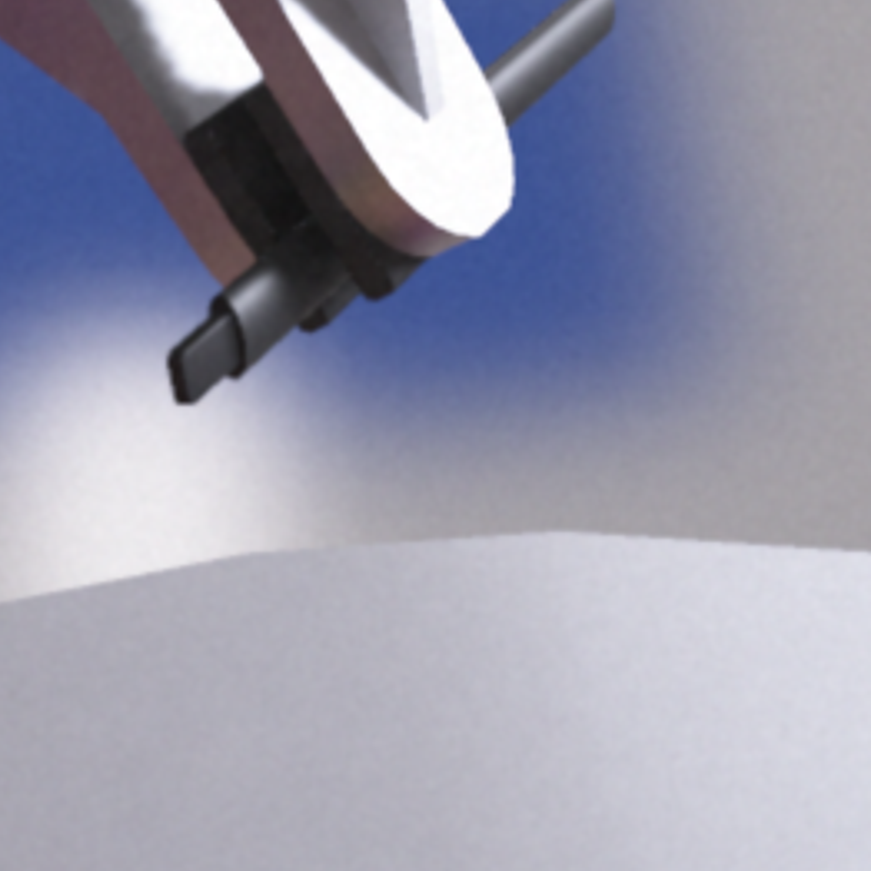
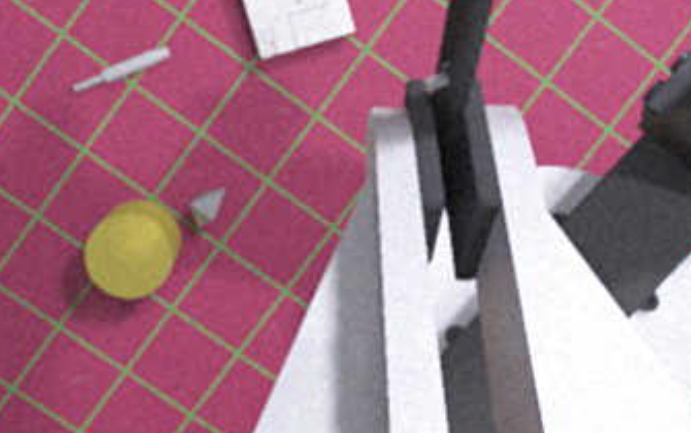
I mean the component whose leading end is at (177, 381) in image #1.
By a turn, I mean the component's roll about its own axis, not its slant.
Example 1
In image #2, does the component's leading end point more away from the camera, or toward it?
away
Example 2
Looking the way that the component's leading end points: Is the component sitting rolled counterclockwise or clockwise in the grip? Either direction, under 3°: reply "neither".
counterclockwise
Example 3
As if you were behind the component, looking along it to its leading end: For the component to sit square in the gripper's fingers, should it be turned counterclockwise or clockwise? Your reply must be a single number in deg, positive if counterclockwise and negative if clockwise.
-25
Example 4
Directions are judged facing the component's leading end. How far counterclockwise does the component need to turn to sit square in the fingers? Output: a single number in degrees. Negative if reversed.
25
